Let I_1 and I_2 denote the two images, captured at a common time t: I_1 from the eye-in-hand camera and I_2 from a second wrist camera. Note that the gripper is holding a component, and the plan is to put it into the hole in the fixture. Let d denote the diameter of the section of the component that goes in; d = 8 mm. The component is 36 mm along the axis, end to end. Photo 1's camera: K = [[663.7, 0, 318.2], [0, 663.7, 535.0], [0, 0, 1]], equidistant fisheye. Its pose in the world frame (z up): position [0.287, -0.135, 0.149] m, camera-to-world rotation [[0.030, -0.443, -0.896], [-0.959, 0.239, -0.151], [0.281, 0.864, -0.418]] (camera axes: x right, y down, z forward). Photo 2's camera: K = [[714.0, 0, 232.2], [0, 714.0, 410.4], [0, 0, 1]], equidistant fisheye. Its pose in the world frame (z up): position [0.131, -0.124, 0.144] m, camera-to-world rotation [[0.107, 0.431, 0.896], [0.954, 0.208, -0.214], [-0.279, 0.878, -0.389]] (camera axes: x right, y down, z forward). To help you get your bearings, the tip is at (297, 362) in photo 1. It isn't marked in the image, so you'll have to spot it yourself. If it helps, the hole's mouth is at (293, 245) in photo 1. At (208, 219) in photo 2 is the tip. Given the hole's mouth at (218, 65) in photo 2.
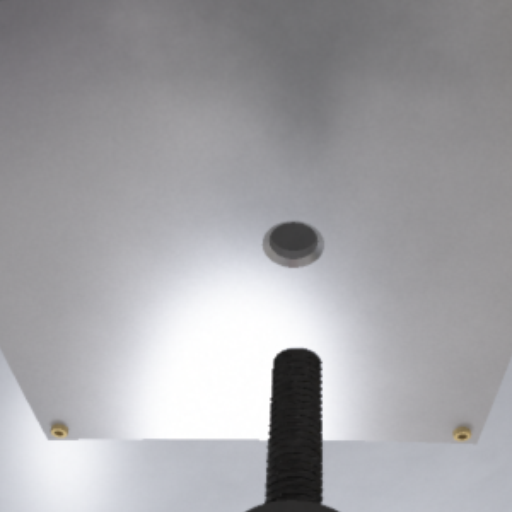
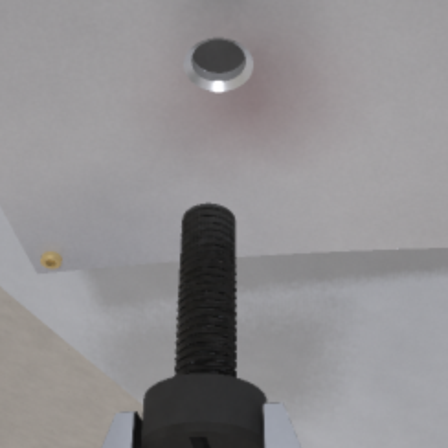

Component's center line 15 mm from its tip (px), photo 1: (295, 440)
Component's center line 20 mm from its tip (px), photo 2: (206, 338)
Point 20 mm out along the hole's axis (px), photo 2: (216, 142)
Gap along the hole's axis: 33 mm
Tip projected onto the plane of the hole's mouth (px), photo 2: (212, 79)
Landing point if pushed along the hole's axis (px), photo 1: (300, 233)
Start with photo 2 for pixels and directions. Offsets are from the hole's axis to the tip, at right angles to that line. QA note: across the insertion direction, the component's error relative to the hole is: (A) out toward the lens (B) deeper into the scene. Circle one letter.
B
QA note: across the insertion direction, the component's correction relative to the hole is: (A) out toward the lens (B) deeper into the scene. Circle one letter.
A
